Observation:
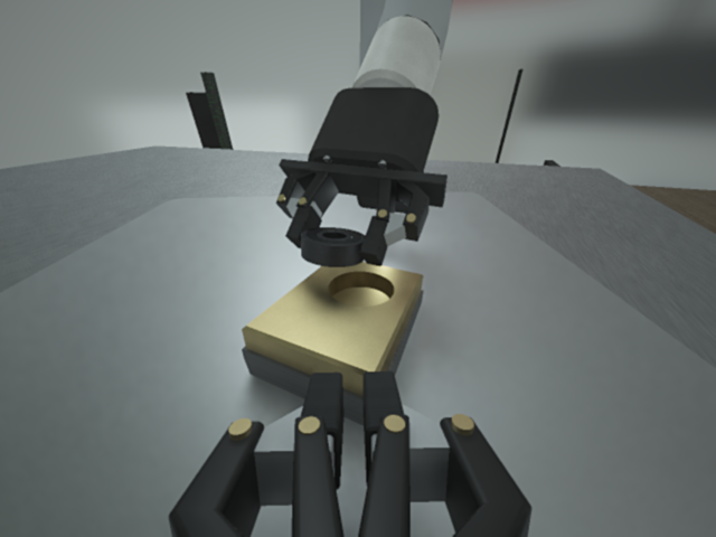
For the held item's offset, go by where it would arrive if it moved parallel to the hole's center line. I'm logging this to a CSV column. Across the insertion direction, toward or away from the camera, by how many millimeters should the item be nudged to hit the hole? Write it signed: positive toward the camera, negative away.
11.8
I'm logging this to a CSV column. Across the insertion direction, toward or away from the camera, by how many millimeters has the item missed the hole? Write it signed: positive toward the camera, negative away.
-11.8
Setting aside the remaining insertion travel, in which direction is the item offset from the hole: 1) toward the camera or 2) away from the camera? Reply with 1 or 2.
2
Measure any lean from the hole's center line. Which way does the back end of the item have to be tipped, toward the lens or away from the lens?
Toward the lens
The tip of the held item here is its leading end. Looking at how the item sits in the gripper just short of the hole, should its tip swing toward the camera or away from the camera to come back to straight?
Its tip should swing 5° away from the camera.
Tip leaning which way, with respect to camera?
Toward the camera.
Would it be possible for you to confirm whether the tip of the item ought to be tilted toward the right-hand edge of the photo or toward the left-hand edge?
It ought to be tilted toward the right-hand edge.
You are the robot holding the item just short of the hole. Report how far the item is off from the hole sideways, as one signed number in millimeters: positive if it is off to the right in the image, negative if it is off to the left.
-15.8 mm
